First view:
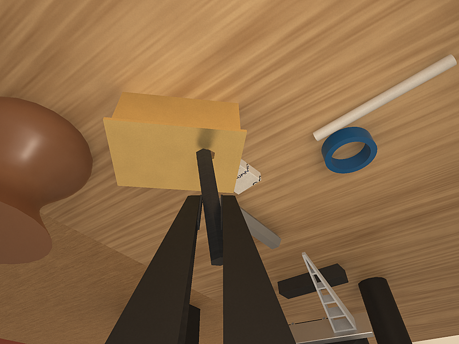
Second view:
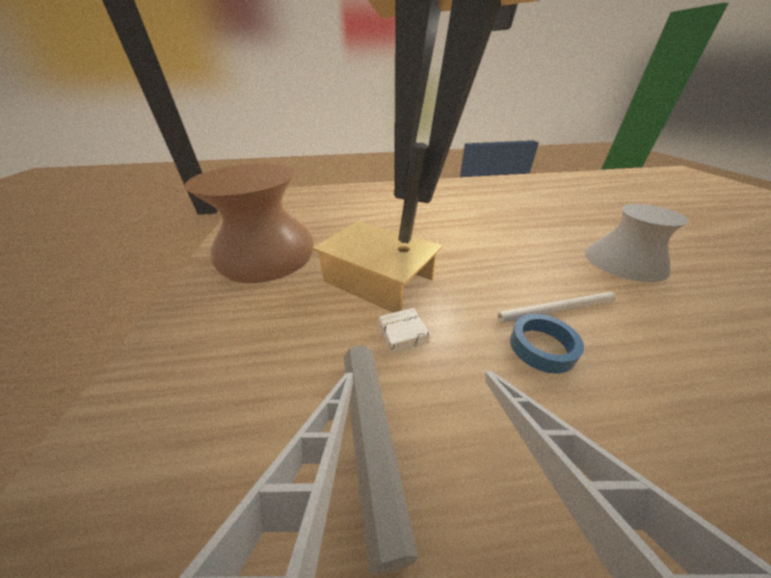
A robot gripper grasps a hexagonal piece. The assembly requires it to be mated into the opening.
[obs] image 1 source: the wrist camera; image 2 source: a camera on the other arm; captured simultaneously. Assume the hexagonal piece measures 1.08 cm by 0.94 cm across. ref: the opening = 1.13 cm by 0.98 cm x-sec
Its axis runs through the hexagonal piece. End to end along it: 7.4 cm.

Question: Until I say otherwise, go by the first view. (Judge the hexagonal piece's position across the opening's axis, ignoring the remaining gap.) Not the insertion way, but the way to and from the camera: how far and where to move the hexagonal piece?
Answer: 6 mm farther from the camera
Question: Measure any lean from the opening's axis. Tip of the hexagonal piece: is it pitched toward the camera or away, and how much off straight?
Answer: Toward, 3.6°
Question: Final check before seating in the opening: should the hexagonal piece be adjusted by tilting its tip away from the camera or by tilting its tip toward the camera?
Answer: It should be adjusted by tilting its tip 3.6° away from the camera.
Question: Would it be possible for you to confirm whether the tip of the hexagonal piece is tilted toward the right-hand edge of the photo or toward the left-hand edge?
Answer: It is tilted toward the left-hand edge.
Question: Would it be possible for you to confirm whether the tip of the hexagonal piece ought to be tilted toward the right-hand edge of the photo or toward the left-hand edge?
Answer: It ought to be tilted toward the right-hand edge.
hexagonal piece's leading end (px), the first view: x=203, y=154
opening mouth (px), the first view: x=207, y=155
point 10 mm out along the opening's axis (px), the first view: x=206, y=165
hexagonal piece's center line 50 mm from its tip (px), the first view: x=213, y=220
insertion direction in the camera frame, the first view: [-0.02, -0.72, 0.69]
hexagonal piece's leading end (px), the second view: x=404, y=239
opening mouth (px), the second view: x=403, y=249
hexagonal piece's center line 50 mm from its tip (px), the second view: x=414, y=181
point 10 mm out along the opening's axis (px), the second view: x=404, y=238
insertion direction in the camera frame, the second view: [0.02, 0.79, 0.61]
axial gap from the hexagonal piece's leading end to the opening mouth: 5 mm
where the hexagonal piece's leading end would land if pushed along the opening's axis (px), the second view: x=404, y=245
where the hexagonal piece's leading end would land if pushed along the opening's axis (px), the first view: x=203, y=148
